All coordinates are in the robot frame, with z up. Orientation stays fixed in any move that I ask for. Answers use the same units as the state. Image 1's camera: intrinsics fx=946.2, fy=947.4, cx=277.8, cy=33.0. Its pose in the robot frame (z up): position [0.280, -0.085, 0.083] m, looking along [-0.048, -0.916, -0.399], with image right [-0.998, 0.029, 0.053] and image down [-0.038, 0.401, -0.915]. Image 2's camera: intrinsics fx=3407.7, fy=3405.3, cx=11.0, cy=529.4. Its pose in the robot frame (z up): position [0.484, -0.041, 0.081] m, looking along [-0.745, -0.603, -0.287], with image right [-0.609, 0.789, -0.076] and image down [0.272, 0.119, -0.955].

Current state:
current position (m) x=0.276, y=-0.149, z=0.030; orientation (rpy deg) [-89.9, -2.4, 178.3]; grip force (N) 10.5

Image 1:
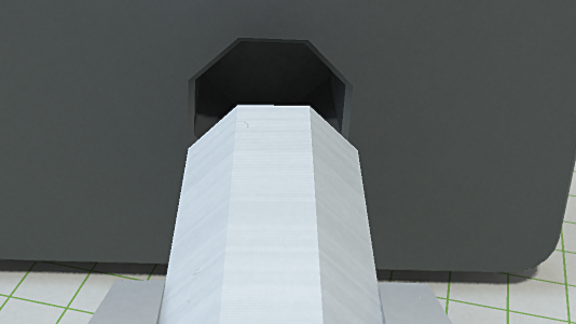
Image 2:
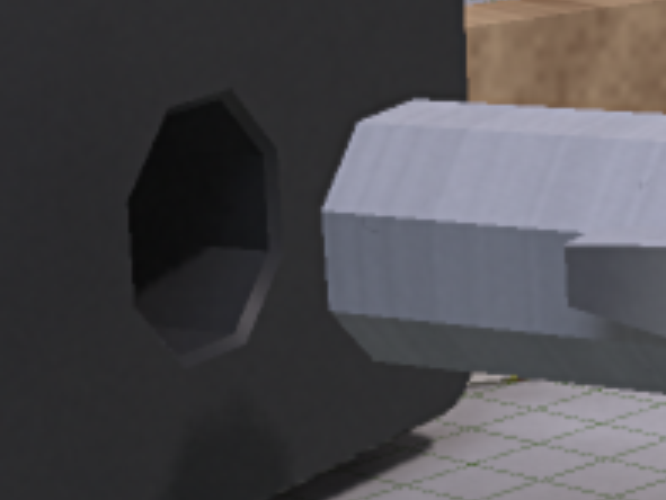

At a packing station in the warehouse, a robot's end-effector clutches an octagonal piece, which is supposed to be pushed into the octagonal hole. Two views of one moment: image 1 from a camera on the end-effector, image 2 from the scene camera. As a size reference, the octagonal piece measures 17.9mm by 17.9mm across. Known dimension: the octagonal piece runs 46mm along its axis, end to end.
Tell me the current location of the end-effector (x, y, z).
x=0.276, y=-0.149, z=0.030
